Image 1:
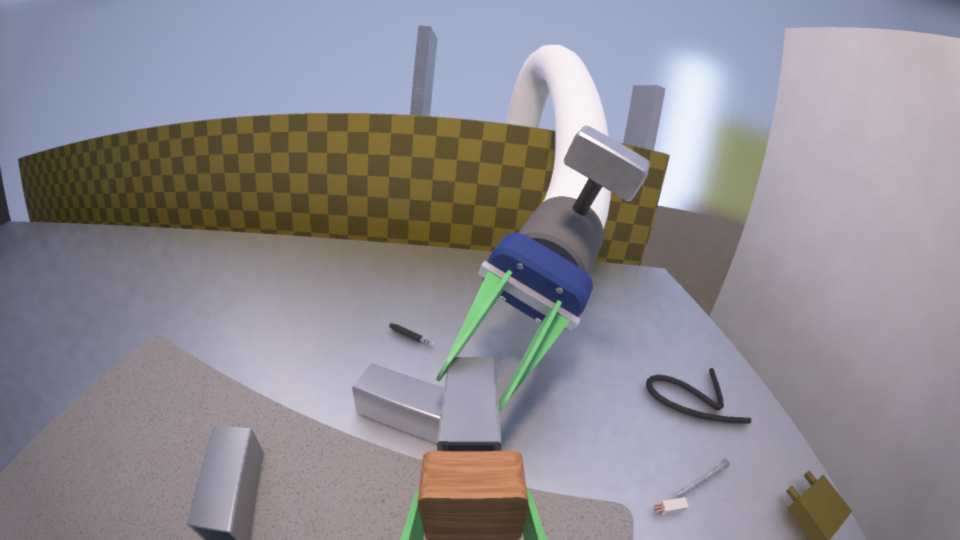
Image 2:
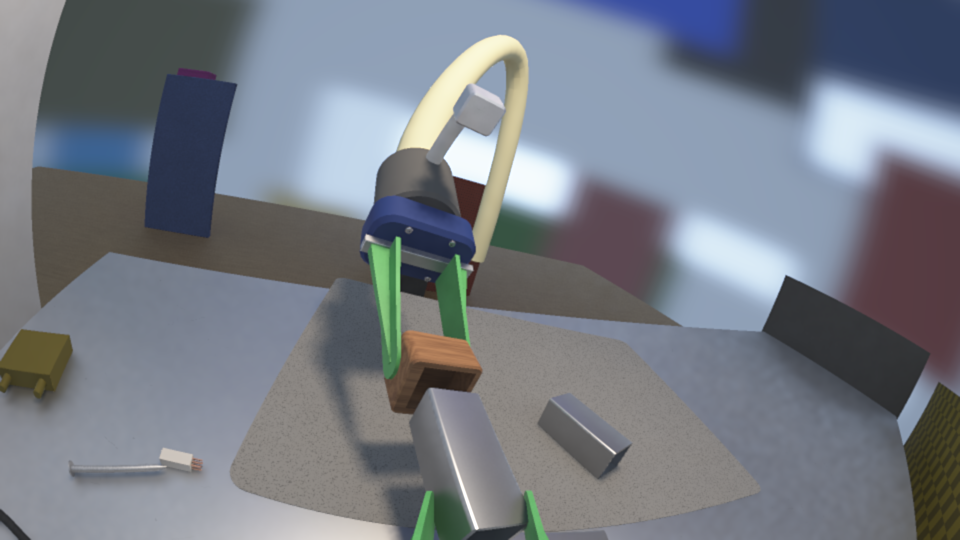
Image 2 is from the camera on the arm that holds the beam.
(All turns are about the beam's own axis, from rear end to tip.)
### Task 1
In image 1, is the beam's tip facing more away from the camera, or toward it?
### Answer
Toward
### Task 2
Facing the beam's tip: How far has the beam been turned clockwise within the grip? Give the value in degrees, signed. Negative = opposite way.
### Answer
-28
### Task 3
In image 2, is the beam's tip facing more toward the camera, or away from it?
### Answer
Away
